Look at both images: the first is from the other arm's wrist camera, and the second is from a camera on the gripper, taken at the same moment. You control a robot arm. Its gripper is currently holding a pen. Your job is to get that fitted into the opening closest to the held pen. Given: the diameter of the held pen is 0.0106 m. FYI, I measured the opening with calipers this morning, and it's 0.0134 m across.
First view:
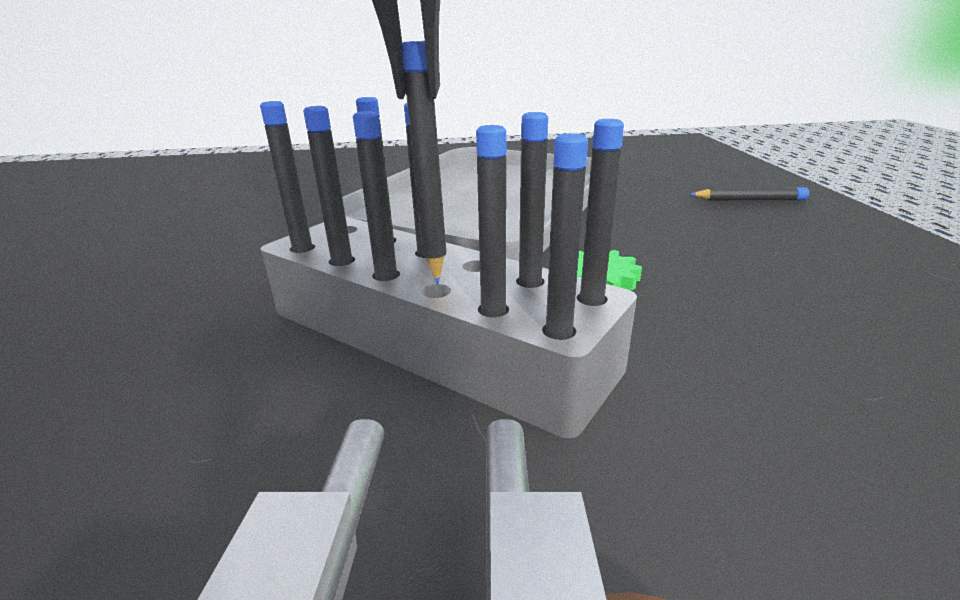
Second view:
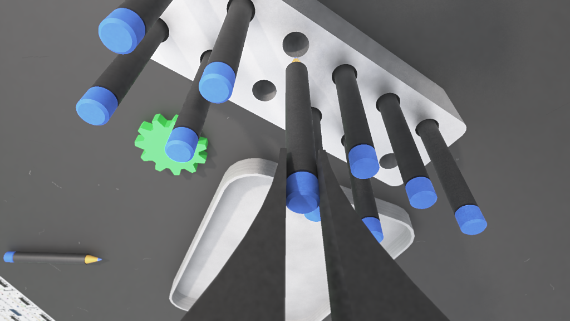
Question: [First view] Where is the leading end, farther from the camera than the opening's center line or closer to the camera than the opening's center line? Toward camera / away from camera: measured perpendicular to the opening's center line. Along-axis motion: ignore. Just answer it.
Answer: Farther

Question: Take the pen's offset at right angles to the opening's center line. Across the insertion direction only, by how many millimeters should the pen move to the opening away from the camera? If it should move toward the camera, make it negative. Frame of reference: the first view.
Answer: -6.6 mm
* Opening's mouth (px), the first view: [436, 290]
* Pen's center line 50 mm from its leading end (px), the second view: [298, 113]
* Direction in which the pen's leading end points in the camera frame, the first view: [0.03, 0.87, 0.50]

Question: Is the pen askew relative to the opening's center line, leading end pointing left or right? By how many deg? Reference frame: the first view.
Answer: Right, 0.9°
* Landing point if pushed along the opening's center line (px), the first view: [437, 284]

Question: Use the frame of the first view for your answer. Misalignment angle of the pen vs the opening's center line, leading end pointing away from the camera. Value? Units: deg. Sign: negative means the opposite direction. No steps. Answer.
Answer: -0.4
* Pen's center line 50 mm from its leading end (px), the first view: [427, 175]
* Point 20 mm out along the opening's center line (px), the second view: [295, 63]
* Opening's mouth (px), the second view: [295, 44]
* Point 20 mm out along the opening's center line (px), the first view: [433, 249]
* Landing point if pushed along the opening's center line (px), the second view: [295, 57]
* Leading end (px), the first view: [437, 283]

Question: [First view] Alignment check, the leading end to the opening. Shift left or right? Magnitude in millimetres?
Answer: Left, 0.8 mm
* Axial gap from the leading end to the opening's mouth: 0.2 mm
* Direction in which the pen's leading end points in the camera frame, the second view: [0.01, -0.67, 0.74]
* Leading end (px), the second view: [295, 57]
